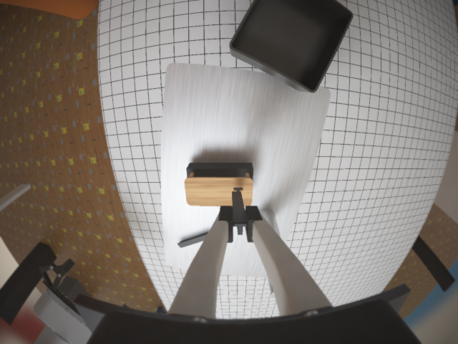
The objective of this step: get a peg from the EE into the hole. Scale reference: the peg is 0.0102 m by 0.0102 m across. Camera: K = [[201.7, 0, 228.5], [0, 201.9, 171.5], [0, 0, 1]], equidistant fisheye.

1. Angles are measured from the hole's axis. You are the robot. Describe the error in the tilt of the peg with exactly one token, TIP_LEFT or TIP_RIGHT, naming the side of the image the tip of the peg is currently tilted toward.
TIP_LEFT

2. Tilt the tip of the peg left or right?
Right

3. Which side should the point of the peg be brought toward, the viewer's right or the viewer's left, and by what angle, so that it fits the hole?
The viewer's right, 2.0°

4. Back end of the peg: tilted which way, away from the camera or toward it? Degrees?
Toward the camera, 13.3°

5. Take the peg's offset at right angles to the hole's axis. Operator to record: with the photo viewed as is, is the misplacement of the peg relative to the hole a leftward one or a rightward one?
Leftward
